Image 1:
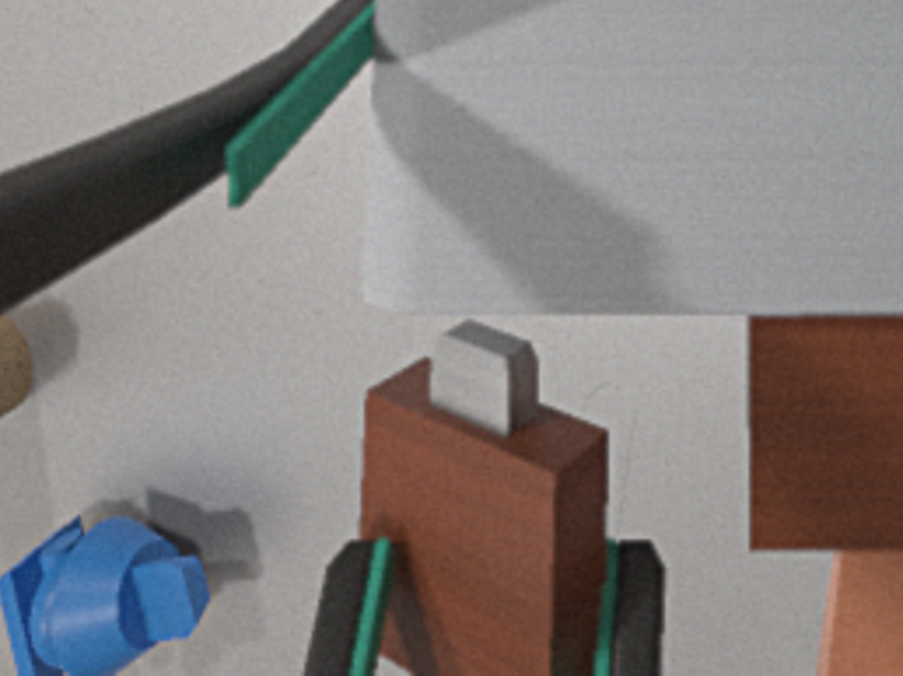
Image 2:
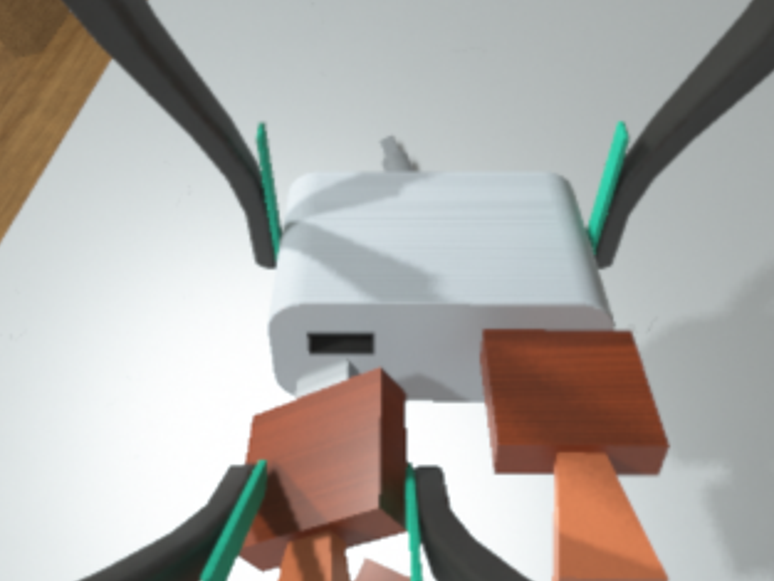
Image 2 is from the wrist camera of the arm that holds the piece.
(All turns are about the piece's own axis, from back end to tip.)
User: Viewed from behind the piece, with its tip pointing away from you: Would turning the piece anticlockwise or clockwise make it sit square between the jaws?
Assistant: clockwise
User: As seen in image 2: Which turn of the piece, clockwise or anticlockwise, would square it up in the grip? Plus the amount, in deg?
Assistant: clockwise, 31°
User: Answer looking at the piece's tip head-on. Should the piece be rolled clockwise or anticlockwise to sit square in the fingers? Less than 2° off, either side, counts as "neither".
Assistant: anticlockwise
